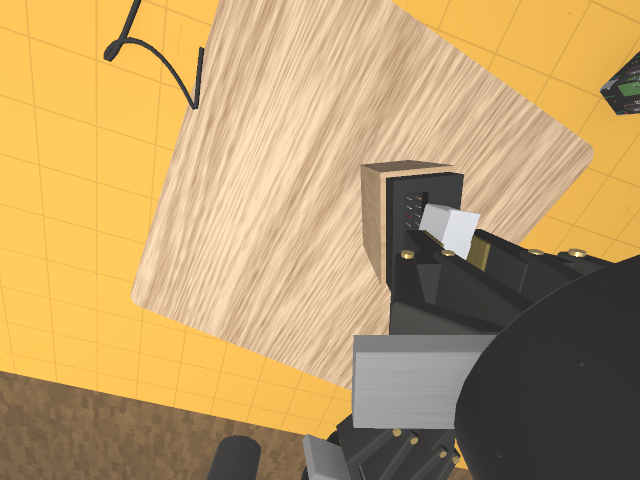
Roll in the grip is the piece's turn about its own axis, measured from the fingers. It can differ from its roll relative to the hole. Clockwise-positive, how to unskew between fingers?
-10°

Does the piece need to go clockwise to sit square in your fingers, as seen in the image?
No

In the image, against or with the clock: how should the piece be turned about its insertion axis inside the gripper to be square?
against the clock

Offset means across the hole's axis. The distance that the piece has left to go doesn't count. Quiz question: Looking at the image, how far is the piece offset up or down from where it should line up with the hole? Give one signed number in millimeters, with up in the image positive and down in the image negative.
-3 mm

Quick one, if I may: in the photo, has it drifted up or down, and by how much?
Down, 3 mm

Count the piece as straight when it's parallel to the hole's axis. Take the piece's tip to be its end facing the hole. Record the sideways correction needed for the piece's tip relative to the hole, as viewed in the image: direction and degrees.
Right, 6°

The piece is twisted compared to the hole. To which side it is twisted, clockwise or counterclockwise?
Clockwise

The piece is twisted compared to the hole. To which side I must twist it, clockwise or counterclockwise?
Counterclockwise

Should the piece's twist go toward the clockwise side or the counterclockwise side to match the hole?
counterclockwise
